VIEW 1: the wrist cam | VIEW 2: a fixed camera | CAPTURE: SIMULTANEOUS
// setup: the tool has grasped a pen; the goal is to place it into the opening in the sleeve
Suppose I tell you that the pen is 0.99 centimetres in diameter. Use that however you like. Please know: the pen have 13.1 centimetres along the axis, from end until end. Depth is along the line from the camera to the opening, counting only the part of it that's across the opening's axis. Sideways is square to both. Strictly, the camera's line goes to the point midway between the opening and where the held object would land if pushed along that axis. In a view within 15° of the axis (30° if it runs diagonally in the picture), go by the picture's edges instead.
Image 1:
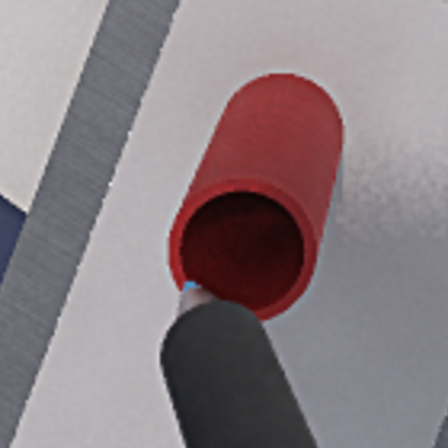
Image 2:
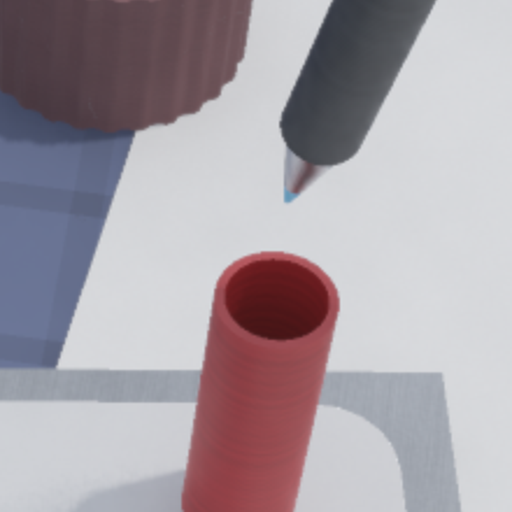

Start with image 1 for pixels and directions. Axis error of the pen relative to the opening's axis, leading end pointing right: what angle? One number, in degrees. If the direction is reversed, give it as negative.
-14.1

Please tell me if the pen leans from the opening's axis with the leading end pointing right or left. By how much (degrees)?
14.1 degrees left

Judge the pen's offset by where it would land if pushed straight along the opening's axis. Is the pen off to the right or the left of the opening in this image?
The left

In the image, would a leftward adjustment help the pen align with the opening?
No
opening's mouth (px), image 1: [242, 251]
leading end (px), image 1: [189, 285]
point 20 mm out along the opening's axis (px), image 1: [219, 318]
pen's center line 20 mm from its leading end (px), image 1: [217, 360]
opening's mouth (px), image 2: [276, 299]
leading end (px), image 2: [287, 200]
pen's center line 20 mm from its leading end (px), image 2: [325, 120]
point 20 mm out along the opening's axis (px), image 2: [296, 194]
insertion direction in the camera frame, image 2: [0.02, 0.57, 0.82]
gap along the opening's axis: 14 mm
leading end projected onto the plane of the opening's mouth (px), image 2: [273, 275]
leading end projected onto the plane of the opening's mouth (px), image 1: [206, 239]

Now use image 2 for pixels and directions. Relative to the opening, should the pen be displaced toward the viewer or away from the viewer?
Toward the viewer
